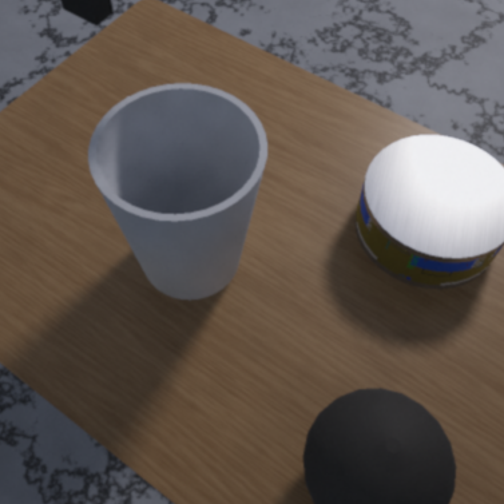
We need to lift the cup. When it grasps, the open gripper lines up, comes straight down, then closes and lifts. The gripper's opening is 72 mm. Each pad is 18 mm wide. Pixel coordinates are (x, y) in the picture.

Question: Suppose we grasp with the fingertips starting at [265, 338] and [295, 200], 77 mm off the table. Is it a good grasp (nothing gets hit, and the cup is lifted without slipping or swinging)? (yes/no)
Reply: no
